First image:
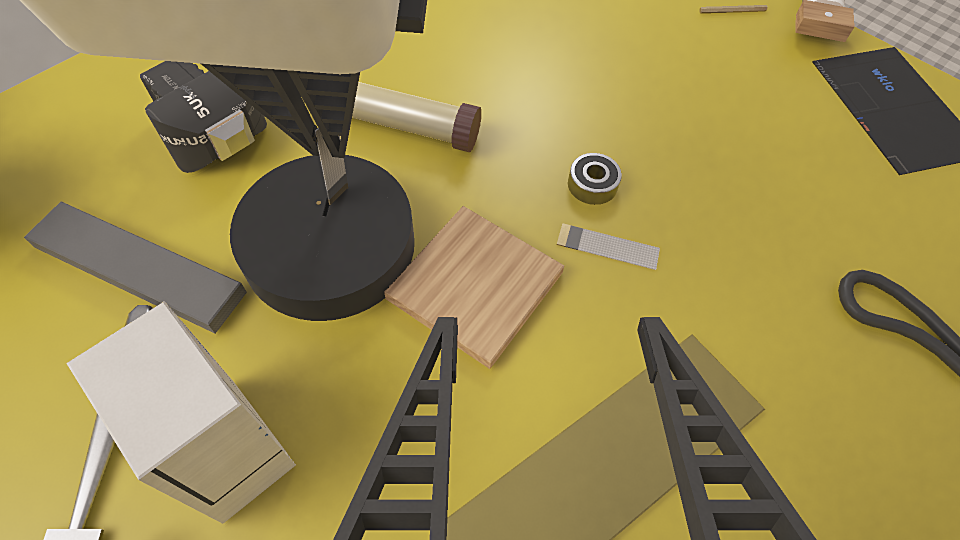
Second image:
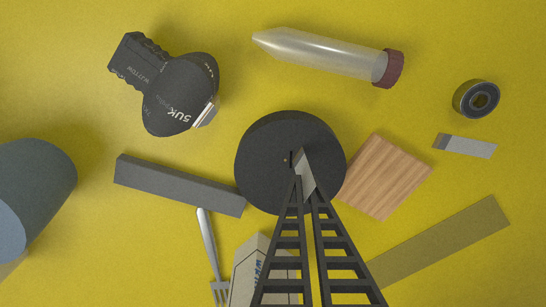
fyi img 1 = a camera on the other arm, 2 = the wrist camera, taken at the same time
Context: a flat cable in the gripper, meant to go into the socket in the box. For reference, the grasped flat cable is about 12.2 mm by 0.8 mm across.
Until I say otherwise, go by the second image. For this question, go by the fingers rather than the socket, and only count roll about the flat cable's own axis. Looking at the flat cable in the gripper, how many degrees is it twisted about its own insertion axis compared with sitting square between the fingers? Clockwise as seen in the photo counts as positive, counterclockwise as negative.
28°
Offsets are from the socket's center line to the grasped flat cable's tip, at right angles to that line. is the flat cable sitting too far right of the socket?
yes
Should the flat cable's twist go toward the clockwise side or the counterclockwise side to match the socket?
counterclockwise
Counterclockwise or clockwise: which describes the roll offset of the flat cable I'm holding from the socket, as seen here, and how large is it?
Clockwise, 28°.
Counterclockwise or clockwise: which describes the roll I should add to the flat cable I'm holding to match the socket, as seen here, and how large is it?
Counterclockwise, 28°.
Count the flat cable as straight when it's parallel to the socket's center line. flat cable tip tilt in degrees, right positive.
-3
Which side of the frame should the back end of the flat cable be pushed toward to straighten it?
Left
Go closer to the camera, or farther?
Farther.
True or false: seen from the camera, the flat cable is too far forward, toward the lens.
True
